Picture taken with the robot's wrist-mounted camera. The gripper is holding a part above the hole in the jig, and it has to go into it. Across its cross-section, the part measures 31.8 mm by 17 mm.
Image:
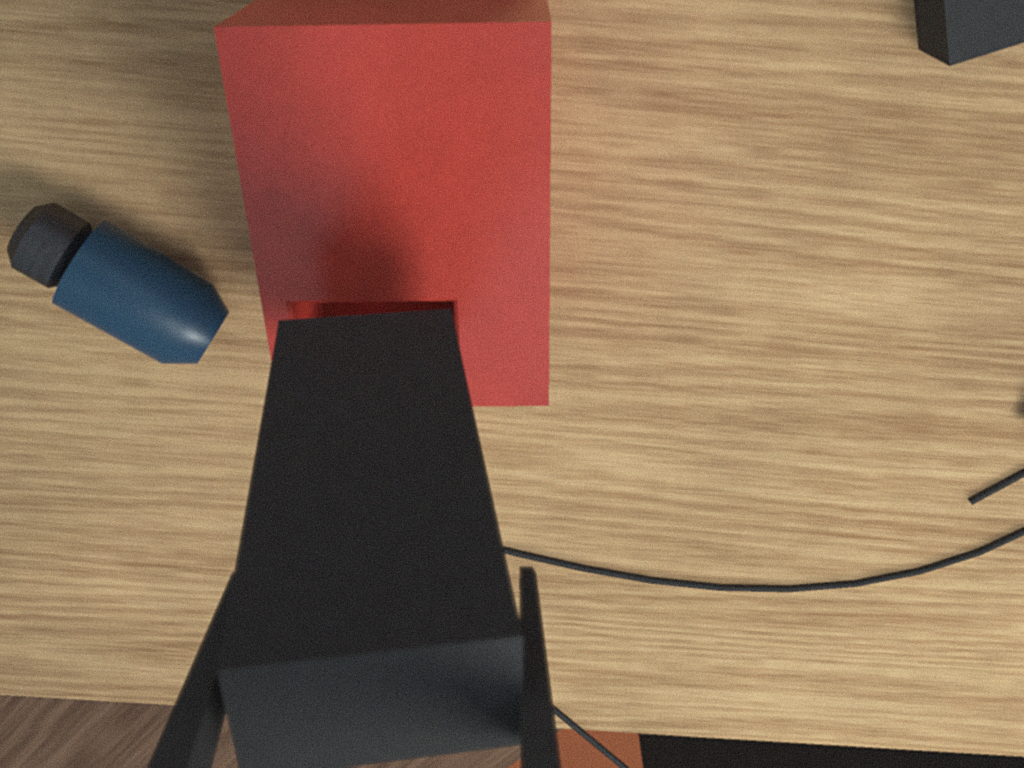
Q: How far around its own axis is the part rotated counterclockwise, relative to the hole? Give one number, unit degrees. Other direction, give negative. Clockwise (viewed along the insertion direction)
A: -1

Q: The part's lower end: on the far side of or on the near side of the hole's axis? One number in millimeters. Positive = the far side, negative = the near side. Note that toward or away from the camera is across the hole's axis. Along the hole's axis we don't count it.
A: -6

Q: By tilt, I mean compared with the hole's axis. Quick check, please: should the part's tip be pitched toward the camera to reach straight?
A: Yes

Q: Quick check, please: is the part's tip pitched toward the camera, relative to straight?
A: No

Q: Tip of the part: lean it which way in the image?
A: Right

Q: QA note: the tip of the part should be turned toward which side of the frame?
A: Right

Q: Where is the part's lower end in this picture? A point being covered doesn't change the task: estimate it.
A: (369, 354)

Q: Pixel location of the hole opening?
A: (375, 343)

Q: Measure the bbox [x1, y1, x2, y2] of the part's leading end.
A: [278, 308, 454, 400]

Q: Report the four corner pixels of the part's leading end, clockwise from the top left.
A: (278, 320), (451, 308), (454, 387), (290, 400)

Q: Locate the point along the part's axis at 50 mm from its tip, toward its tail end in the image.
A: (373, 512)

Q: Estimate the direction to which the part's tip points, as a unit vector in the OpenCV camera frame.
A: [-0.15, -0.48, 0.87]

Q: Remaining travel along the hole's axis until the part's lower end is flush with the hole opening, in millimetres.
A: 16 mm

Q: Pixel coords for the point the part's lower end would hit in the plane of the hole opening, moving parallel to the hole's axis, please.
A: (380, 317)

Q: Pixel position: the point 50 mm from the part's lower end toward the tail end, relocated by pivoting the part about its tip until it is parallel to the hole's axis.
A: (322, 524)

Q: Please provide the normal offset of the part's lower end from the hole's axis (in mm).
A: 6 mm
